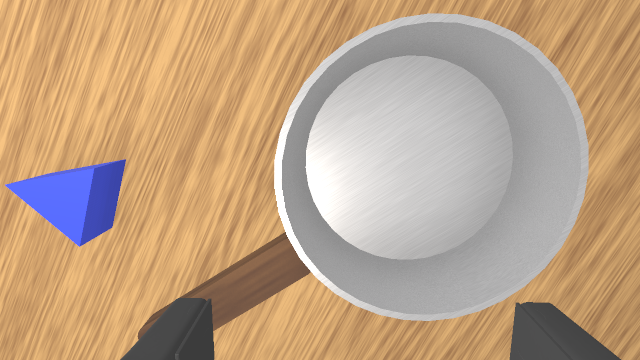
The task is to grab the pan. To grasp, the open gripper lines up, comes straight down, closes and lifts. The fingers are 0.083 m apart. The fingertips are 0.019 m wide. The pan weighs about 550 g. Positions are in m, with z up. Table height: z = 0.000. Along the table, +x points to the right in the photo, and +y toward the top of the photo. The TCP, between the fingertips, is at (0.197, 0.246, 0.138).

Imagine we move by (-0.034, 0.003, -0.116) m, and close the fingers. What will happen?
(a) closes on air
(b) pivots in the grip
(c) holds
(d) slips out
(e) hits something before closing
b

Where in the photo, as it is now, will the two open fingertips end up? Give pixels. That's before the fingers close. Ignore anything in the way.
(211, 208) and (358, 209)
